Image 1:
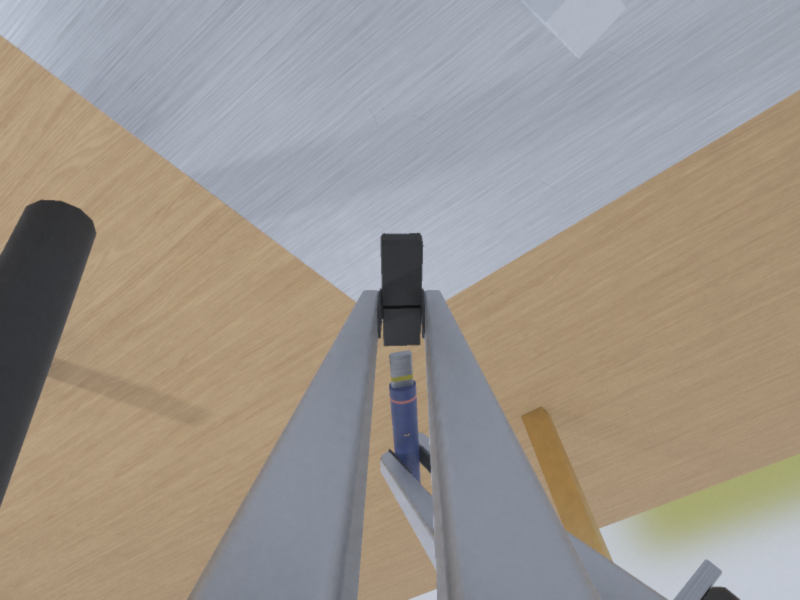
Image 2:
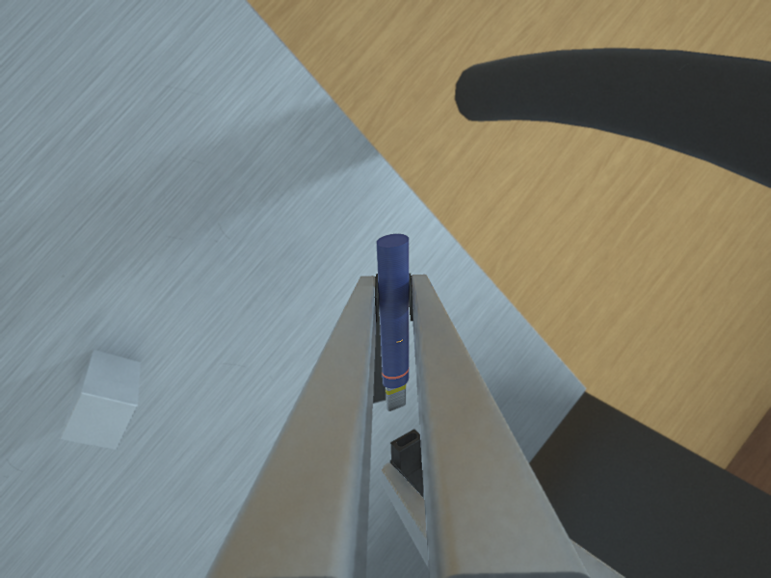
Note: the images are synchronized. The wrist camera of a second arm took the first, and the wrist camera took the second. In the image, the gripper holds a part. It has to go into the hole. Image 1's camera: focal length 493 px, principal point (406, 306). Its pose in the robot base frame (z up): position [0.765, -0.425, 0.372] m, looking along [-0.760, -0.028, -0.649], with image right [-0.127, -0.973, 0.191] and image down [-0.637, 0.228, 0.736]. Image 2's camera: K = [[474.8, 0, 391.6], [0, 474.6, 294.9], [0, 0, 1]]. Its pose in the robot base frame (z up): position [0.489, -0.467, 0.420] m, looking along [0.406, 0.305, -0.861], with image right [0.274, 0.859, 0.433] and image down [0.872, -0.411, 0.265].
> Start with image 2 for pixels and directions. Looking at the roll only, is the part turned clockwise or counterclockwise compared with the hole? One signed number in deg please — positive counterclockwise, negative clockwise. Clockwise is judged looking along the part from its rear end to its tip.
-9

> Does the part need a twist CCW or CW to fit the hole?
It needs a 9° twist CCW.

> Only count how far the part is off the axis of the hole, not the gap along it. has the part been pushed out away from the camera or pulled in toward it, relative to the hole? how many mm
pushed out away from the camera, 6.2 mm

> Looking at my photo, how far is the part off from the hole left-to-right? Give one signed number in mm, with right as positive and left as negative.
-4.1 mm

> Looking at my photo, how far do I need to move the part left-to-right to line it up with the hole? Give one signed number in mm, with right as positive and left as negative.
+4.1 mm

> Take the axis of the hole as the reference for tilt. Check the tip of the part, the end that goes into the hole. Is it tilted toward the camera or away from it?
Away from it

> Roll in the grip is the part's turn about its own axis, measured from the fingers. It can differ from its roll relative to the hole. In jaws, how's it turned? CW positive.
-26°

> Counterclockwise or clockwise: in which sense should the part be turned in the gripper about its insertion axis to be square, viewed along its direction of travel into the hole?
Clockwise

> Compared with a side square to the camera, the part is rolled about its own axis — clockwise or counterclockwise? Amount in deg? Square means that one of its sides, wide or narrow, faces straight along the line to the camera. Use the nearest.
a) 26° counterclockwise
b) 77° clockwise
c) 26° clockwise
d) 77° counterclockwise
a

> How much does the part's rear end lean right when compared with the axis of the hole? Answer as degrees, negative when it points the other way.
1
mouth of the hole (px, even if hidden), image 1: (401, 340)
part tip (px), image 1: (400, 353)
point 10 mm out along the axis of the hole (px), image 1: (401, 361)
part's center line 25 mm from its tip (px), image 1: (403, 402)
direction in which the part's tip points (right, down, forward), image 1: [-0.05, -0.85, -0.53]
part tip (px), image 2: (396, 406)
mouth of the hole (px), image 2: (407, 439)
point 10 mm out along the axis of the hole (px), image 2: (406, 422)
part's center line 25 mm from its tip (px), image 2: (395, 363)
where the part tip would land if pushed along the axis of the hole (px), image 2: (397, 428)
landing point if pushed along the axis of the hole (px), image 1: (400, 327)

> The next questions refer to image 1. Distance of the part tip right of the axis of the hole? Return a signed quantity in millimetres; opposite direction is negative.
-0.5
